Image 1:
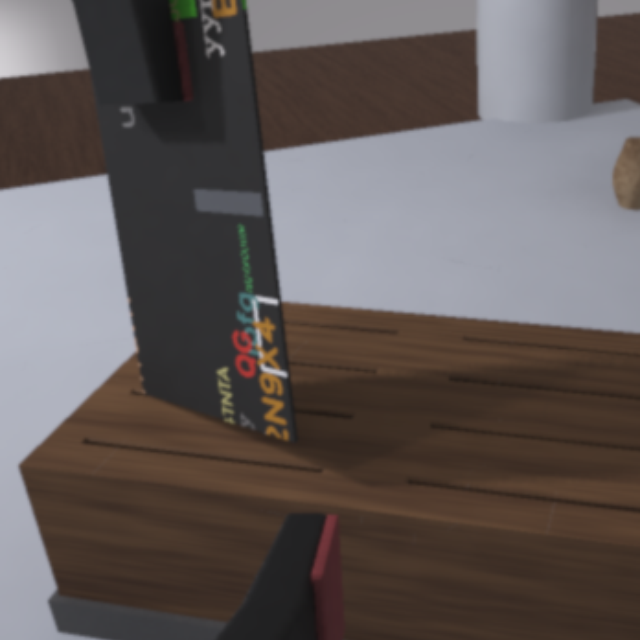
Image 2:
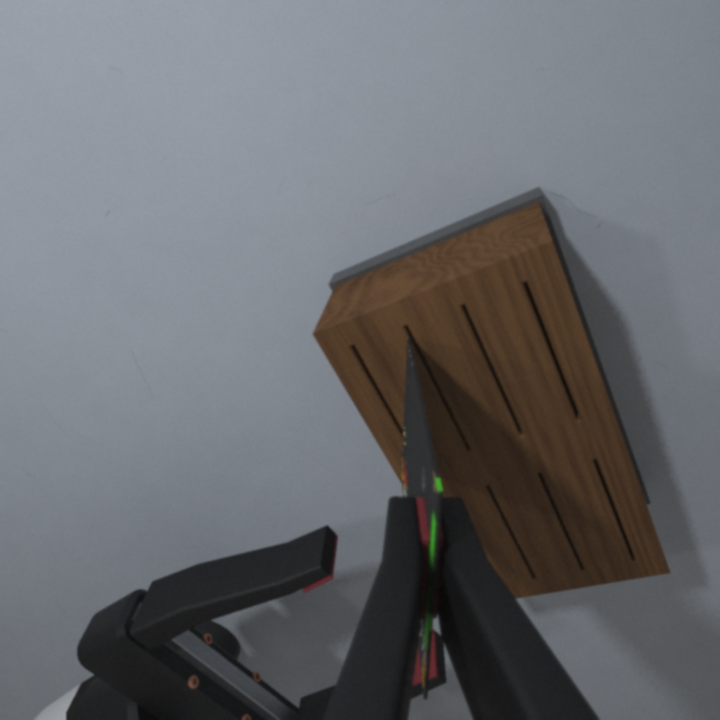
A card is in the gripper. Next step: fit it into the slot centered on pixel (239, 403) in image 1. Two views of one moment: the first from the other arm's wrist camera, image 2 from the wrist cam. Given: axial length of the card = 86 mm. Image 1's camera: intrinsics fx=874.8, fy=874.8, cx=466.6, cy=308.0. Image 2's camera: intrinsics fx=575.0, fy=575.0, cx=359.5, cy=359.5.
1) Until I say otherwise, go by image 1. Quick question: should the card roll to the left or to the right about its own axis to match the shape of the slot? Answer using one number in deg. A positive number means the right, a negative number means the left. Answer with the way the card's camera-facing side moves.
27
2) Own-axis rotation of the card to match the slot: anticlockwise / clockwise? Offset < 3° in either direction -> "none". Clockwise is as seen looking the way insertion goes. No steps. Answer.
Anticlockwise
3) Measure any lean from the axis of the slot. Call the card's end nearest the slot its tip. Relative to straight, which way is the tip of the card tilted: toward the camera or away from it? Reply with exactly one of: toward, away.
toward
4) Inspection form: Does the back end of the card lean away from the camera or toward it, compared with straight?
The back end leans 13° away from the camera.
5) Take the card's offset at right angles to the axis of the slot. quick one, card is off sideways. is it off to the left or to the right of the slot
to the left
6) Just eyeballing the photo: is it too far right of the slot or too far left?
It's too far left.
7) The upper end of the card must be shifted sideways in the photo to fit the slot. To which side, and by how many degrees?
Left, 2°
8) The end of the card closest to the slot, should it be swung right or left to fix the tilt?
It should be swung right.
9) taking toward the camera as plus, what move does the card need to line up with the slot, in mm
-10.7 mm
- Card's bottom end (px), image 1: [214, 416]
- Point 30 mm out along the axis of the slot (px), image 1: [221, 288]
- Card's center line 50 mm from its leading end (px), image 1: [181, 185]
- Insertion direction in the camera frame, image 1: [0.01, 0.88, 0.47]
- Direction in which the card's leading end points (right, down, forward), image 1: [0.06, 0.96, 0.26]
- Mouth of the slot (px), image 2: [439, 392]
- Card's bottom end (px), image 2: [405, 411]
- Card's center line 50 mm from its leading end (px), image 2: [417, 498]
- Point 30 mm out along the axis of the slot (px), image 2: [434, 449]
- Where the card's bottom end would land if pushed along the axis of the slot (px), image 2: [406, 402]
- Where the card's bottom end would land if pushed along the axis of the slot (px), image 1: [217, 434]
